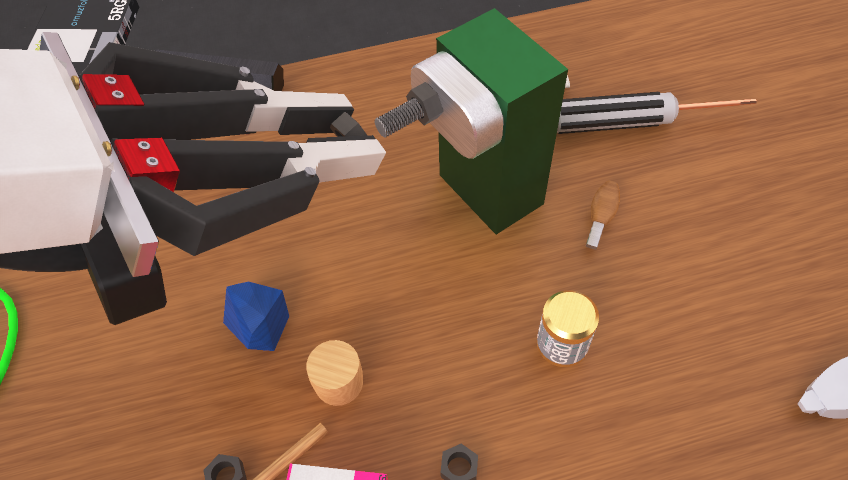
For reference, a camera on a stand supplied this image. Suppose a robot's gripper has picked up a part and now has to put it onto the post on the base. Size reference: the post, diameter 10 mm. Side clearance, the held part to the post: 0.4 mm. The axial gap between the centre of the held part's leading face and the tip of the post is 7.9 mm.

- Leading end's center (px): (356, 126)
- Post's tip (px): (380, 128)
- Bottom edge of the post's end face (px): (385, 137)
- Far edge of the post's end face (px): (377, 129)
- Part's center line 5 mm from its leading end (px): (348, 133)
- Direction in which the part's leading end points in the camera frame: [0.71, -0.68, 0.17]
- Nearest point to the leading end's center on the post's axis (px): (365, 136)

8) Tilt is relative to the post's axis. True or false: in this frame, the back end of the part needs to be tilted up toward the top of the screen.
True

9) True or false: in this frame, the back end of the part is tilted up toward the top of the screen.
False

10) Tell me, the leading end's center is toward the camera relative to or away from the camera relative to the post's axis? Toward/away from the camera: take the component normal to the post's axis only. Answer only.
Away
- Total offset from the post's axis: 7.7 mm
